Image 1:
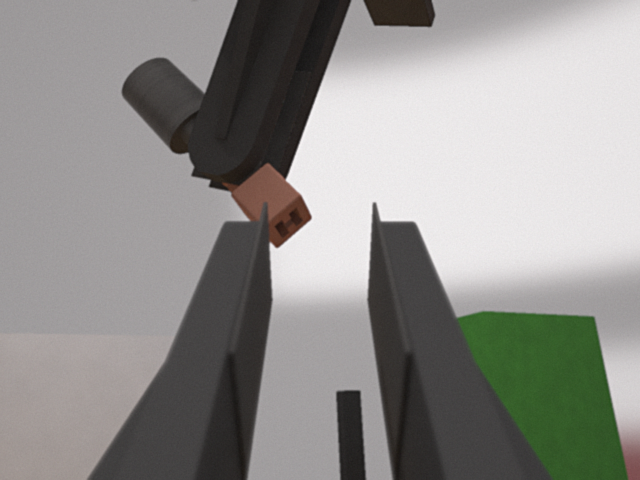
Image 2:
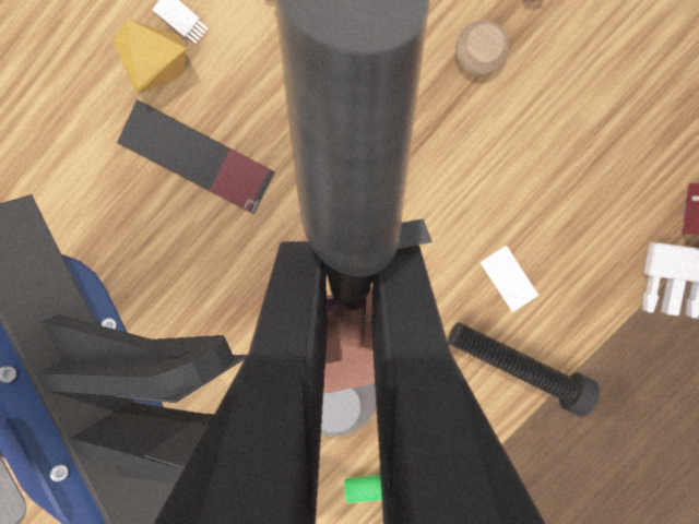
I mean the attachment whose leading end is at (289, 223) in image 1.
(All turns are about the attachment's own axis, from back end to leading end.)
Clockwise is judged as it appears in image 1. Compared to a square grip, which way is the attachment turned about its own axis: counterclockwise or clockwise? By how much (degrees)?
clockwise, 13°
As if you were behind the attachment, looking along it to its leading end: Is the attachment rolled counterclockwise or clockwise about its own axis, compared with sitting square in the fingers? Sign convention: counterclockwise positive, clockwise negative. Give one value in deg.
+13
